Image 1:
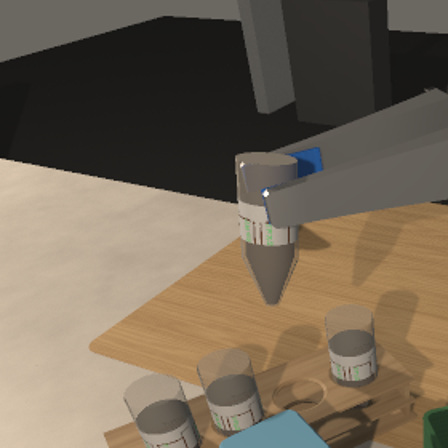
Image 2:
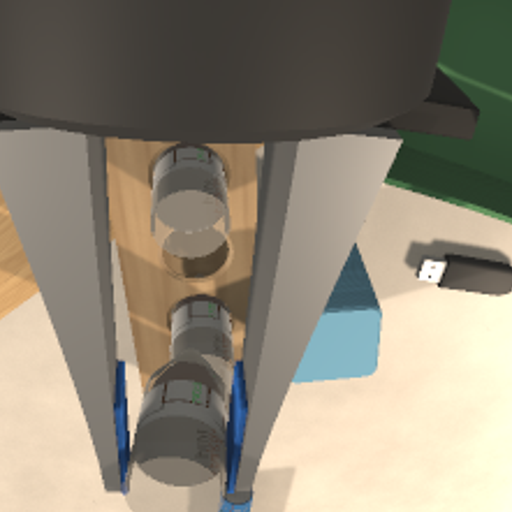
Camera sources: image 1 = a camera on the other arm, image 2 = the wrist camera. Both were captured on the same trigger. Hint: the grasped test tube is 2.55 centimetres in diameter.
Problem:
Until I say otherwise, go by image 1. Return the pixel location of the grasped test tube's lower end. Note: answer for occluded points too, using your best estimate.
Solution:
(272, 304)
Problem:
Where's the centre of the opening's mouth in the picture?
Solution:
(299, 394)
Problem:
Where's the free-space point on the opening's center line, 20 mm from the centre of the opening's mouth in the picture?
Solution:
(293, 364)
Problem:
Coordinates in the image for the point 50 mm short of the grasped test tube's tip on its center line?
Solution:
(268, 195)
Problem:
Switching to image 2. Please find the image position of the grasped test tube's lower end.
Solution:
(191, 356)
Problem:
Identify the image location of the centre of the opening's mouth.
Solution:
(195, 253)
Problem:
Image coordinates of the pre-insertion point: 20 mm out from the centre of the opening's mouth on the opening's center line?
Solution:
(196, 282)
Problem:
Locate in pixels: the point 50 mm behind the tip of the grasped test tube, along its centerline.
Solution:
(178, 456)
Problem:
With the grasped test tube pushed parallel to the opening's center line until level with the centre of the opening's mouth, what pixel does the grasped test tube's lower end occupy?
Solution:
(189, 261)
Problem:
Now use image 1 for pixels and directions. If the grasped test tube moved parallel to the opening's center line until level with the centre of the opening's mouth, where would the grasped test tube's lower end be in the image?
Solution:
(291, 393)
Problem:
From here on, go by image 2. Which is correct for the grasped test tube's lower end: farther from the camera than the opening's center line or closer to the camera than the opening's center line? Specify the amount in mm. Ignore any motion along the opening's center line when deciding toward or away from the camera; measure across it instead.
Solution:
Farther, 4 mm
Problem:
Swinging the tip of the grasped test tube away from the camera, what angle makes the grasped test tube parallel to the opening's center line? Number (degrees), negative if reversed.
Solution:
-11
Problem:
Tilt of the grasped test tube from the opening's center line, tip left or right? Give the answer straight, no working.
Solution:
Right
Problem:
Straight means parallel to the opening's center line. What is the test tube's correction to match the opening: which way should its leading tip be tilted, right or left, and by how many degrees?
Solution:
Left, 4 degrees
